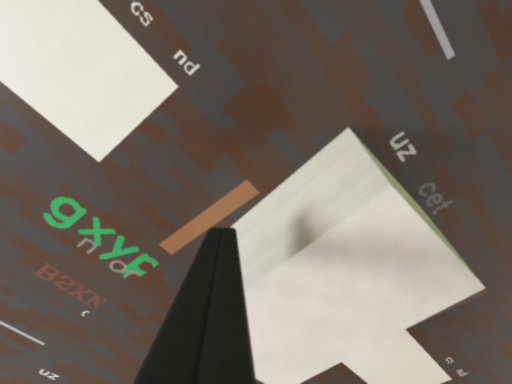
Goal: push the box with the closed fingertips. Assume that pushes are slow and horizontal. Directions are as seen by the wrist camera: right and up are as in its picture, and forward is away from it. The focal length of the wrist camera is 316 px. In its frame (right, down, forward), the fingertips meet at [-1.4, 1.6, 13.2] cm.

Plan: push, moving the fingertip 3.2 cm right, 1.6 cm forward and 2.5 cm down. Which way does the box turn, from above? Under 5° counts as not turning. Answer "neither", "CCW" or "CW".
neither
